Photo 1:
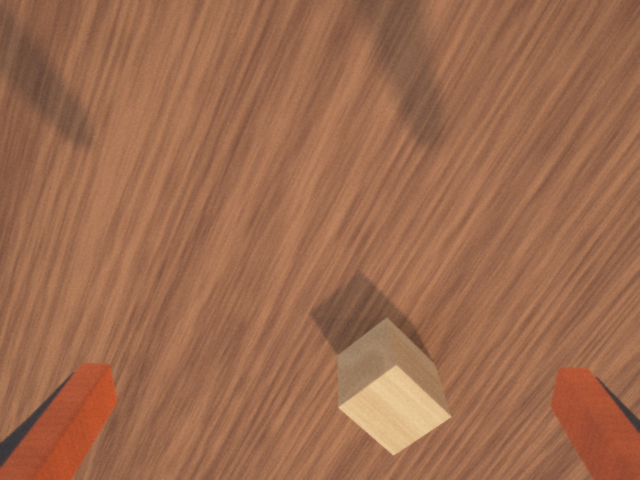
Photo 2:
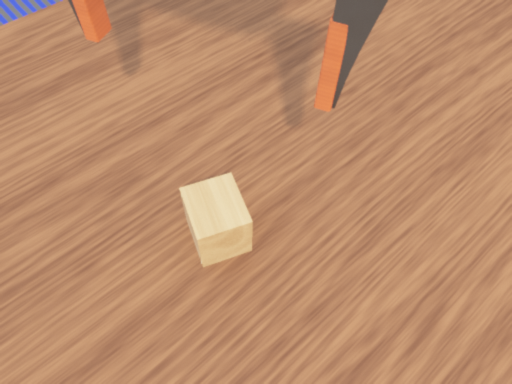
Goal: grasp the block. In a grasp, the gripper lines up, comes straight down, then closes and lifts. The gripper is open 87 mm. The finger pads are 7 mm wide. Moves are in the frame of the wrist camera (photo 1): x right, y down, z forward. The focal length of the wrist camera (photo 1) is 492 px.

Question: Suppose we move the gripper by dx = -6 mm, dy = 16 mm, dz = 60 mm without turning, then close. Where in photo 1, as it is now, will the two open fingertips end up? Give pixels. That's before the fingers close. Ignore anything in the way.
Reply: (175, 377) and (446, 380)

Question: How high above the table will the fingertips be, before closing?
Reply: 9 mm

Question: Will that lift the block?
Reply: Yes

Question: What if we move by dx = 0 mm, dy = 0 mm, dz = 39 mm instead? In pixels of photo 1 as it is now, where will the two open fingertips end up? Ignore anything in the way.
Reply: (172, 342) and (486, 344)

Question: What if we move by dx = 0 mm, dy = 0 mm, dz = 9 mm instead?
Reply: (132, 370) and (532, 374)

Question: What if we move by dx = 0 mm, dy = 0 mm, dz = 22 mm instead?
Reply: (152, 356) and (509, 359)
